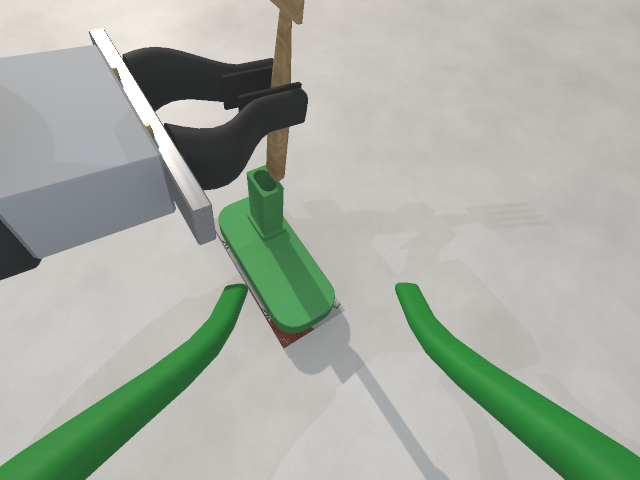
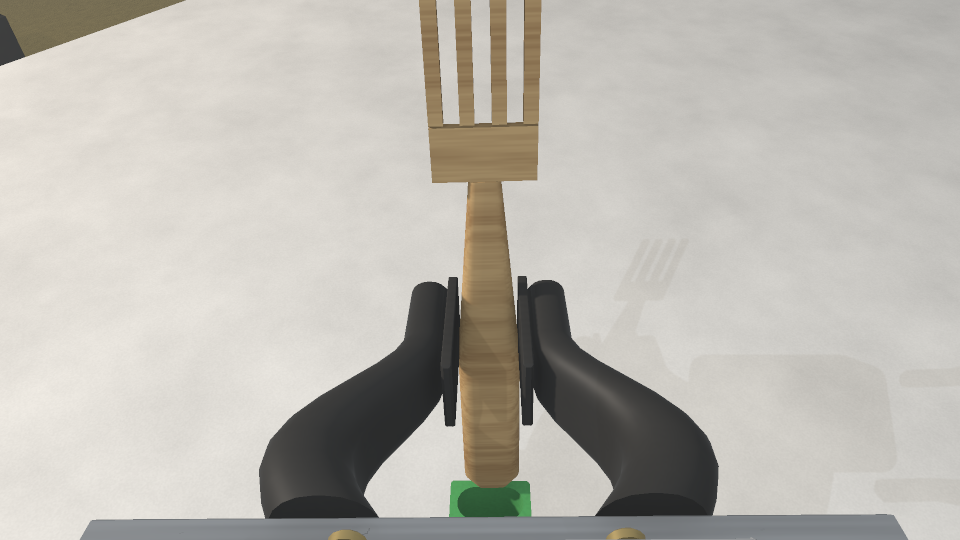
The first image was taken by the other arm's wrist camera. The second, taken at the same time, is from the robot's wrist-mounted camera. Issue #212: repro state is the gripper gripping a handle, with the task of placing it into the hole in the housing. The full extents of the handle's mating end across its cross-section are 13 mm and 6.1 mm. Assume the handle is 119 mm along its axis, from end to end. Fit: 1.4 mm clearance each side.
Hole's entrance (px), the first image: (265,180)
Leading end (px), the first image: (274,176)
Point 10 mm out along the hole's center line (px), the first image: (264,167)
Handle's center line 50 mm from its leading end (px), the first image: (280,91)
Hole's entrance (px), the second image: (490,503)
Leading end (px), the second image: (492,481)
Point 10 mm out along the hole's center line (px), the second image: (490,477)
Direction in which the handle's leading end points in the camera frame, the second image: [0.03, 0.84, 0.55]
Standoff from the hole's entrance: 0.3 mm
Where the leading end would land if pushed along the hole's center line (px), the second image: (492,482)
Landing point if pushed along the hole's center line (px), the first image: (274,177)
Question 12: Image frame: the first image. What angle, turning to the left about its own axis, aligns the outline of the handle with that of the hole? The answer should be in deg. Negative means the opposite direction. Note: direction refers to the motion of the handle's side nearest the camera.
1
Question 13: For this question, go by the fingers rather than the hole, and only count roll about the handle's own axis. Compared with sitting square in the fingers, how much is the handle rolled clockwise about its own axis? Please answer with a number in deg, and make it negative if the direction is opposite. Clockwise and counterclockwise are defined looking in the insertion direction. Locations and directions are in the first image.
-1
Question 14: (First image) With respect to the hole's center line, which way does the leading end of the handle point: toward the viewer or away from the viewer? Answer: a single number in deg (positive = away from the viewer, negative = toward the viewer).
-3
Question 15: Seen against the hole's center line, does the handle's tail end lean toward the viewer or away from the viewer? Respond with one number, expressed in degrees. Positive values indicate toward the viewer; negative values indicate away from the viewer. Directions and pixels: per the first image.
-3
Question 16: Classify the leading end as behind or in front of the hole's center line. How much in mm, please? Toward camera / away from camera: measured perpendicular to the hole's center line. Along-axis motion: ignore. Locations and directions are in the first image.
Behind, 2.3 mm
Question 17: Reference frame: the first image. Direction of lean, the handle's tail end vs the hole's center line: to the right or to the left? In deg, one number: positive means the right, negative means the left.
3
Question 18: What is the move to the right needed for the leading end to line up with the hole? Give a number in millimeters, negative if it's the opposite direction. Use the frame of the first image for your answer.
-5.2
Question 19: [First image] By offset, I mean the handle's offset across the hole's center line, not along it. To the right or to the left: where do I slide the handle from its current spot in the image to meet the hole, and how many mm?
To the left, 5.2 mm
